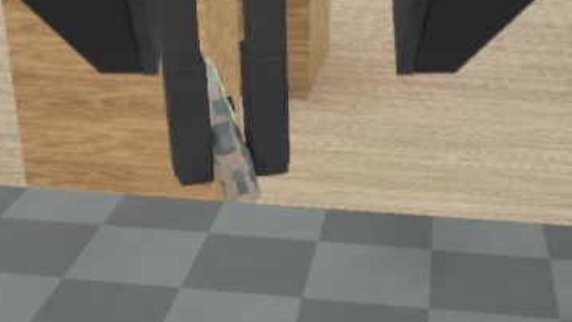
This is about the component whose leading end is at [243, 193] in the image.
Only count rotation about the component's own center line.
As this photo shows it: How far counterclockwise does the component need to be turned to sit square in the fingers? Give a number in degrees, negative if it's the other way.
-10

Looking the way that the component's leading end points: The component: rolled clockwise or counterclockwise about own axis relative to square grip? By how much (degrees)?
clockwise, 10°
